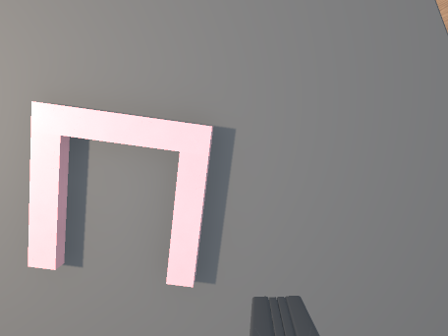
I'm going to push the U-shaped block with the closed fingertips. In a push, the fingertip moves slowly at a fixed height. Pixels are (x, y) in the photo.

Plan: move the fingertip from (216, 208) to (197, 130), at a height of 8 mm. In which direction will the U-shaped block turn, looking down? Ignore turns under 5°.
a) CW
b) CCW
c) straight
b
